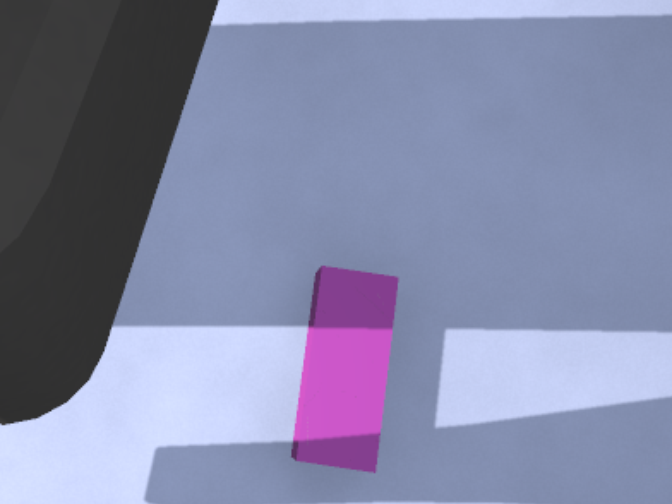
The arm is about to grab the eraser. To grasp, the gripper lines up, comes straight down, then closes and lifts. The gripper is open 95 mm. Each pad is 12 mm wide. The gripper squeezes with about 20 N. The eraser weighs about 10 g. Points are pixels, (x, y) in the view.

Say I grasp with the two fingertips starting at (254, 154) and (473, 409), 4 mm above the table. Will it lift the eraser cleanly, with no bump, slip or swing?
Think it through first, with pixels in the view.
Way in: clear.
The fingers overlap it by 7 mm from their tips.
They meet a corner or a slope.
That's too steep for friction to hold.
Answer: No
